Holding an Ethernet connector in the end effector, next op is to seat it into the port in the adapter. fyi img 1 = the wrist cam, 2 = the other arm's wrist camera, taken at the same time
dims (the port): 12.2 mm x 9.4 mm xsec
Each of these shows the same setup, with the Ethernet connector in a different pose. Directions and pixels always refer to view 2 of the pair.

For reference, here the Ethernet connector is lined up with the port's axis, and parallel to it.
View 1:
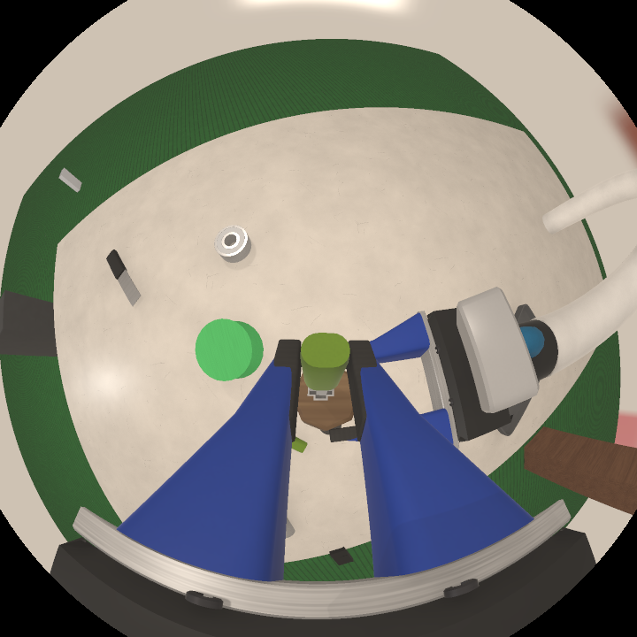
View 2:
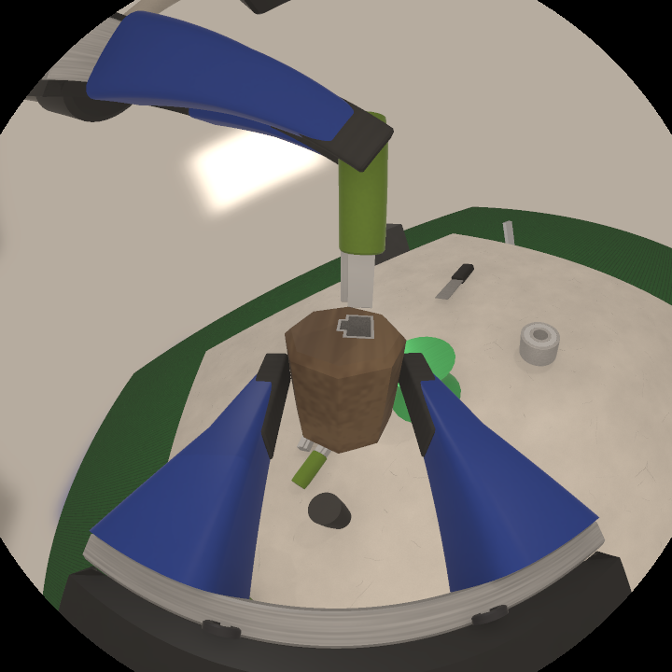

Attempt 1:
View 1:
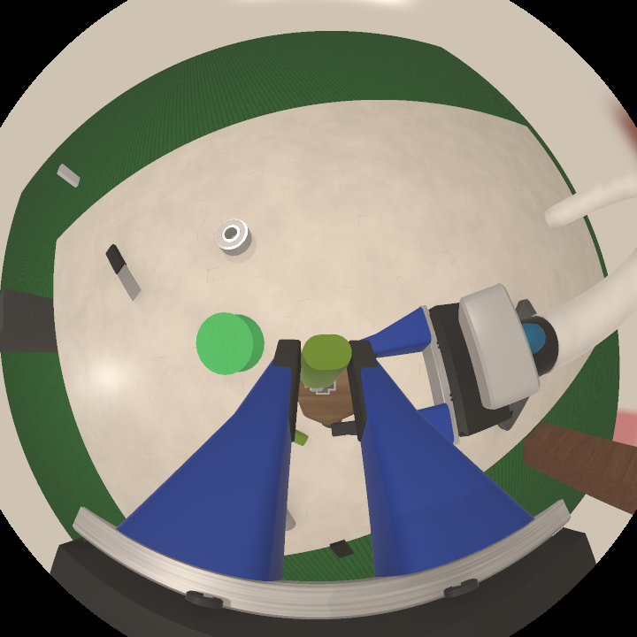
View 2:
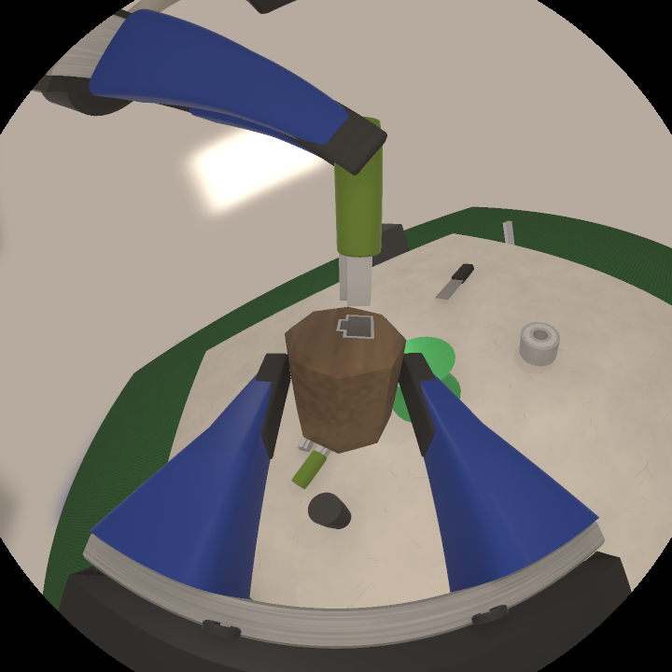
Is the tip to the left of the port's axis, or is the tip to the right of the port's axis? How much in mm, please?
Left, 0.7 mm

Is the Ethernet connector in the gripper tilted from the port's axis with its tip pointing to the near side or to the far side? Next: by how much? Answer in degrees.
Far side, 3.7°
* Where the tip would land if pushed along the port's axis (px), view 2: x=357, y=320
